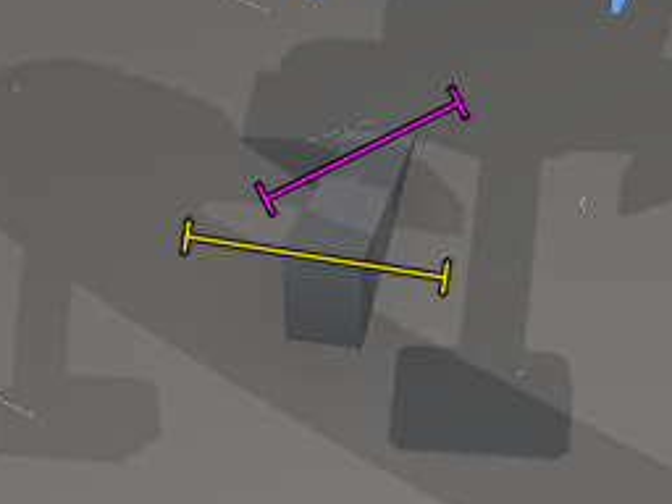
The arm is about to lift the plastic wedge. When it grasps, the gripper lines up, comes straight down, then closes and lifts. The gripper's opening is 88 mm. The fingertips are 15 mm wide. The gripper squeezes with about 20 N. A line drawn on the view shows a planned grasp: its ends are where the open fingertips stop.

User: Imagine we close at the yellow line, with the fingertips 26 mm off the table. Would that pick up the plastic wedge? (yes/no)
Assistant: yes
